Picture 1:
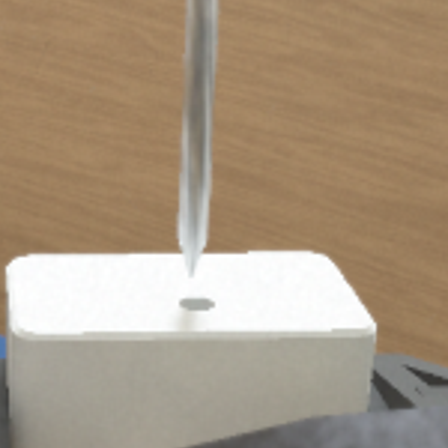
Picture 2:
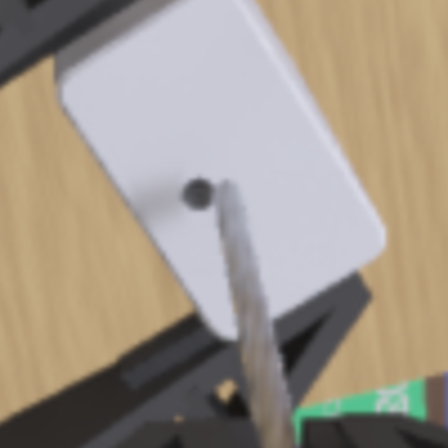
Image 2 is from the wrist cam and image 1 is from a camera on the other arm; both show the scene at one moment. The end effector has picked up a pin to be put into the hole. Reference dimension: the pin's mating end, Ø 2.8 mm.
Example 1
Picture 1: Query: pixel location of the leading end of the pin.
[190, 277]

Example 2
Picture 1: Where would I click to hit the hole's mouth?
[197, 303]

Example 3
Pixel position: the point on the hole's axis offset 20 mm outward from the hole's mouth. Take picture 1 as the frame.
[209, 96]

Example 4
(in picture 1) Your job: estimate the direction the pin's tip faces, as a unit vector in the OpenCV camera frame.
[0.04, 0.91, 0.42]

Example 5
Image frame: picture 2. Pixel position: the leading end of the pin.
[224, 181]

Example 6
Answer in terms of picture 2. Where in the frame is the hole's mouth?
[199, 194]

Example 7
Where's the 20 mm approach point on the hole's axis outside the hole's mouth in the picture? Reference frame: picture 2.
[218, 261]

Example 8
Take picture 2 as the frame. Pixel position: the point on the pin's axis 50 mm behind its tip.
[264, 378]

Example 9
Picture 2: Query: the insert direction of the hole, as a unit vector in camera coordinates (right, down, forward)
[0.01, -0.38, 0.93]

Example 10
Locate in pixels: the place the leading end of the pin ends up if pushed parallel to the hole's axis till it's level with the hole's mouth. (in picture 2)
[223, 177]

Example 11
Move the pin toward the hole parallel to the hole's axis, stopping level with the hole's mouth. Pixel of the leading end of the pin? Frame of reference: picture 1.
[190, 291]

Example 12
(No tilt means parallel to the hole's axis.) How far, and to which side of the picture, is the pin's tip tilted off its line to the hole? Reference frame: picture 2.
2.2° to the right

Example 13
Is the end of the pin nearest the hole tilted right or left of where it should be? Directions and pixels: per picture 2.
right

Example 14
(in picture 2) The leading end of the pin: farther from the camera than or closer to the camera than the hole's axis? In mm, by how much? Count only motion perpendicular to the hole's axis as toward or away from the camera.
Closer, 0.9 mm

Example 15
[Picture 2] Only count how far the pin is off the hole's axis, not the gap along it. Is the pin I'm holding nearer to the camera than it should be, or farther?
It's nearer than it should be.

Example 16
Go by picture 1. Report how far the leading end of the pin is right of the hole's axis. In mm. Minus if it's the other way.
-0.7

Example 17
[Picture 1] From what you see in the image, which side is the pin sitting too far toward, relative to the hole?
The left
